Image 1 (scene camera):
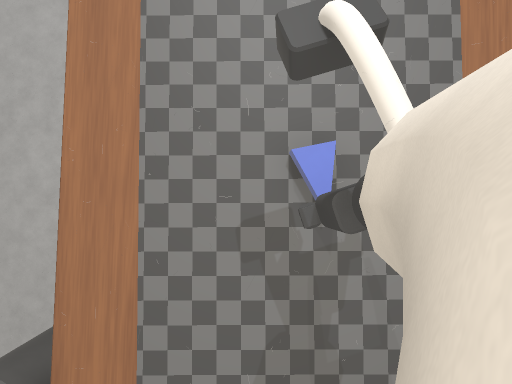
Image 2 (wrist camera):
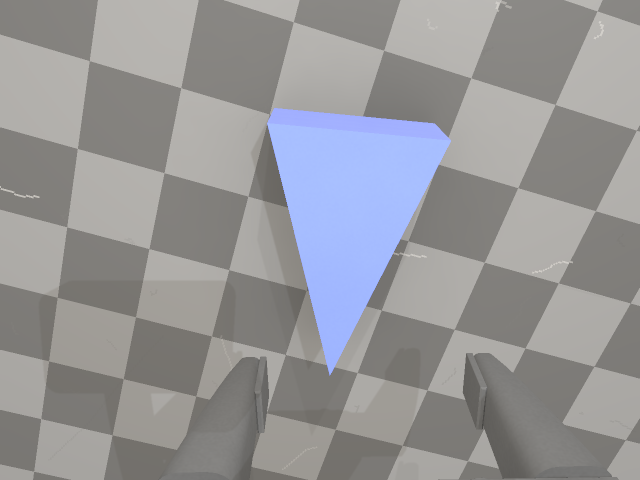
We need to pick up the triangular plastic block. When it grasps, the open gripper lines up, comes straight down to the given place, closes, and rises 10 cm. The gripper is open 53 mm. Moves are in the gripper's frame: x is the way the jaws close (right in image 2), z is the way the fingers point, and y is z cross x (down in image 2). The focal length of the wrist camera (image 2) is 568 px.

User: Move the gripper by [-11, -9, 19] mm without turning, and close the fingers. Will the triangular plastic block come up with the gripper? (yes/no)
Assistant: yes
